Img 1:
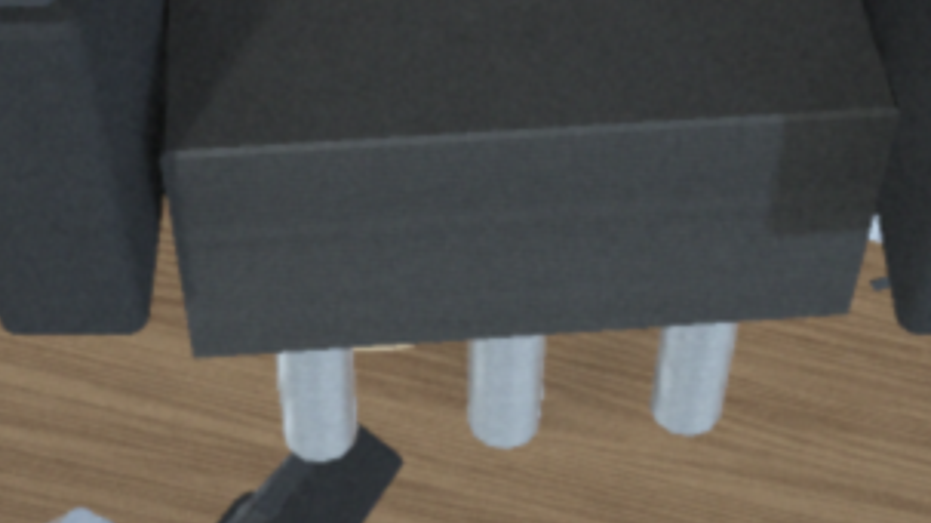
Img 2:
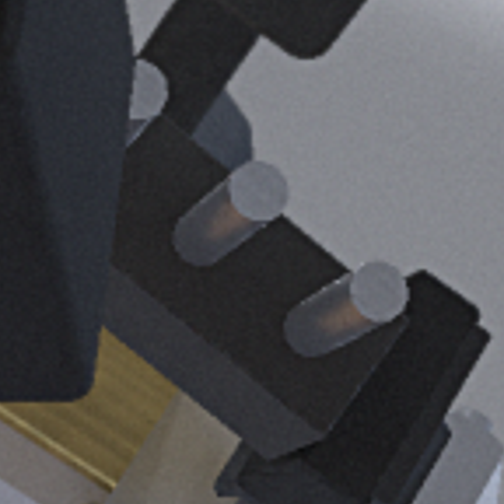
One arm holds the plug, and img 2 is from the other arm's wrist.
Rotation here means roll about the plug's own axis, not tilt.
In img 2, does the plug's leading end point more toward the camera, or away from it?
Toward
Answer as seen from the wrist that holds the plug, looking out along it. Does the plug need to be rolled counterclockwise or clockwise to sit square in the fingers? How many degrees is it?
5 deg clockwise
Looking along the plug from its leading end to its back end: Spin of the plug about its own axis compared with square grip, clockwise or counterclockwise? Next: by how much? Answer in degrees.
5 deg clockwise
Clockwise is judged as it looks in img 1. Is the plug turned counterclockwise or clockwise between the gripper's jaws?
Counterclockwise
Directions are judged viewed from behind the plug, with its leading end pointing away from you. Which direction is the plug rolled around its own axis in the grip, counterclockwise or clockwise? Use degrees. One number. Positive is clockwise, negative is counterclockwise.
-5
